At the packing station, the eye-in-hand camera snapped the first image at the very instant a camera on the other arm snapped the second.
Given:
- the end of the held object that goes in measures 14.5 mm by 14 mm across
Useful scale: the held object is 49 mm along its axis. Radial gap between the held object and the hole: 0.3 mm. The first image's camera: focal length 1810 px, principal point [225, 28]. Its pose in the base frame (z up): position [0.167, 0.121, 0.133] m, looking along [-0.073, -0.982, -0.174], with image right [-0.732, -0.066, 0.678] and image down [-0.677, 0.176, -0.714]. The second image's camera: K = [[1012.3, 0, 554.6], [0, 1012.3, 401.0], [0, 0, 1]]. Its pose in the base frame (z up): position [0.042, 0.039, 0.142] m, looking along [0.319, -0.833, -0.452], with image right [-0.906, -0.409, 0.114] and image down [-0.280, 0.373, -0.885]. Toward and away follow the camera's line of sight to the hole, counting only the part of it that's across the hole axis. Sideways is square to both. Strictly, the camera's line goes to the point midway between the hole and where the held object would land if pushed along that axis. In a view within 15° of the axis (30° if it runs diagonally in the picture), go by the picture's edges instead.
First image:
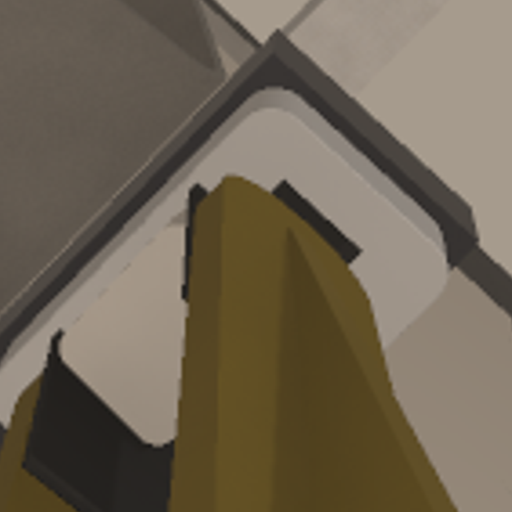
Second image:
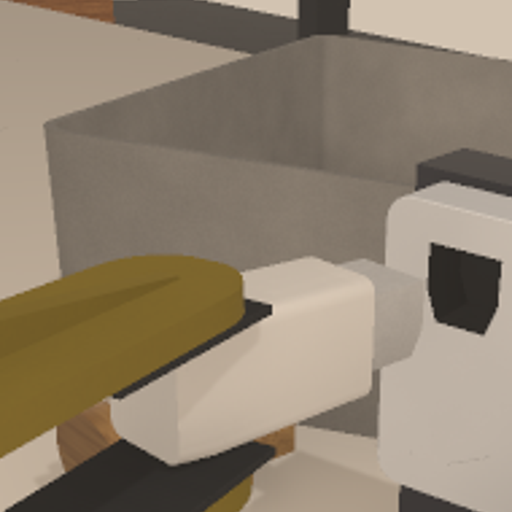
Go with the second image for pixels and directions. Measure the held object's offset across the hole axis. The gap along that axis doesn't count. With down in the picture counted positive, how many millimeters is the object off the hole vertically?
-3 mm
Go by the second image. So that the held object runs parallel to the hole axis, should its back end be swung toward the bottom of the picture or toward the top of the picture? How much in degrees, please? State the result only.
Down, 8°
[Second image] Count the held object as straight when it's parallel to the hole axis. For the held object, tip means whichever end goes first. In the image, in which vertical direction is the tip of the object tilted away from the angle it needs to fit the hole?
Down
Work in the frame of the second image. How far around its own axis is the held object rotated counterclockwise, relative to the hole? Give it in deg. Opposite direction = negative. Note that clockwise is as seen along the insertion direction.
1
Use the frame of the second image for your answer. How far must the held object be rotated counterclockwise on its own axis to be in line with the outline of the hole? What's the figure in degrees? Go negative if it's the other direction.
-1
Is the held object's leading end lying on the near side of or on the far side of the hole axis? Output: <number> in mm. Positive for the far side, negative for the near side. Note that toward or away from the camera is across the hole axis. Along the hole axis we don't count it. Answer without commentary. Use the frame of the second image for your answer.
4
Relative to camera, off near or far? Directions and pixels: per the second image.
Far
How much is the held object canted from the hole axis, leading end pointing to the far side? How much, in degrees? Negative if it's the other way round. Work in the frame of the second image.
-7
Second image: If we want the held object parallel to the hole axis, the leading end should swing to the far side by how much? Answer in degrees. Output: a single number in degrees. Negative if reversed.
7
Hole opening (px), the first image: [284, 253]
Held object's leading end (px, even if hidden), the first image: [249, 262]
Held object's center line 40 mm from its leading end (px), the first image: [184, 319]
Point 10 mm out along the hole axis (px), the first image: [282, 276]
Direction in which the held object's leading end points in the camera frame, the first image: [0.18, -0.02, 0.98]
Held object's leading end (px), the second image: [392, 309]
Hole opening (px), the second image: [462, 290]
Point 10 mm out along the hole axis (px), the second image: [434, 306]
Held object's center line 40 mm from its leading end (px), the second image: [196, 370]
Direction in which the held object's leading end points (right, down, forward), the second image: [0.57, -0.29, 0.77]
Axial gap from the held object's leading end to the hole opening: 15 mm
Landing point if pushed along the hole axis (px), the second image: [437, 284]
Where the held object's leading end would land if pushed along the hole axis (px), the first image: [254, 228]
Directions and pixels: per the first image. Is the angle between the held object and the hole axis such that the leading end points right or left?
Right
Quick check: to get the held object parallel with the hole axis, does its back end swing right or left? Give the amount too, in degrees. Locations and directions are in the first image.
Right, 8°
